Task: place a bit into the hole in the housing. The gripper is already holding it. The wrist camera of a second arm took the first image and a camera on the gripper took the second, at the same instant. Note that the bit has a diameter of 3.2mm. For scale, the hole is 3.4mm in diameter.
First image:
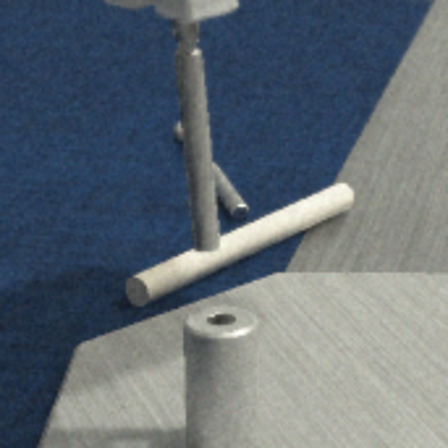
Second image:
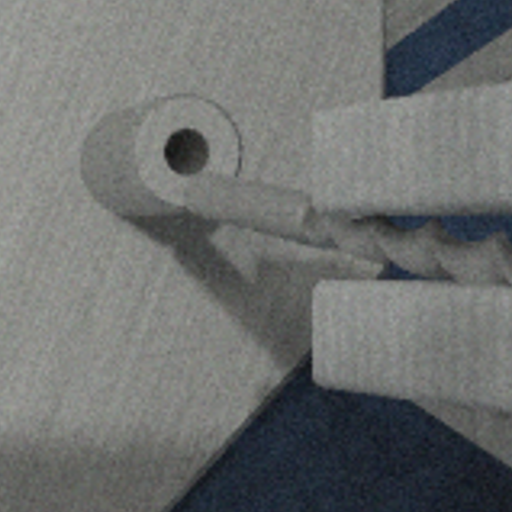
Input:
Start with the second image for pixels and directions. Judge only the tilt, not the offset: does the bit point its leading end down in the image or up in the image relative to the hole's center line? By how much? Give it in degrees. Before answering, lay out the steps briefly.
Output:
Leading end at [204, 194]
30 mm back along its center line: [357, 230]
If it were straight, that would be at [351, 176]
The difference has a component of 53.9 px down in the image
At about 17.41 px/mm, that's 53.9 / 17.41 = 3.1 mm
Its rear end leans asin(3.1 / 30) = 6° that way, so its leading end points up in the image
Answer: 6 deg up
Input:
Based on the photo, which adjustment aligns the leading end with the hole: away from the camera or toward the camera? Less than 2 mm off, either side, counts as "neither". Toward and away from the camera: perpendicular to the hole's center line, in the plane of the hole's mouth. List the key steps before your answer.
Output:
The second image: leading end at [204, 194], hole at [187, 152]
The first image: leading end at [207, 249], hole at [220, 319]
Let g be the gap along the axis, d the offset away from the second image's camera, and s the offset downward in the second image
s ≈ 3.2 mm
In the second image it looks 0.6 mm out along the axis: 0.28 g + 0.96 d - 0.03 s = 0.6
In the first image it looks 8.3 mm out along the axis: 0.91 g - 0.31 d + 0.27 s = 8.3
Solving: g = 7.7 mm, d = -1.5 mm
Answer: neither
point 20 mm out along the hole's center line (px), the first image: [218, 159]
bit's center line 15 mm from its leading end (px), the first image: [195, 127]
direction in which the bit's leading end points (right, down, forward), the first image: [0.06, 0.96, 0.26]
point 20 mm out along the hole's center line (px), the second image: [271, 136]
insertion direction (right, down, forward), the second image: [-0.26, 0.01, 0.96]
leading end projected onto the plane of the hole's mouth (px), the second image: [175, 197]
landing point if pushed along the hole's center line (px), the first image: [208, 308]
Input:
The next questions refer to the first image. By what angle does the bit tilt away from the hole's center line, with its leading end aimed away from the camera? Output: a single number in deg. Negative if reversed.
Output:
-4
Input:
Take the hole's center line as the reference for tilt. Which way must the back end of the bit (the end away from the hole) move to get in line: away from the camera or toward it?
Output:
Toward it
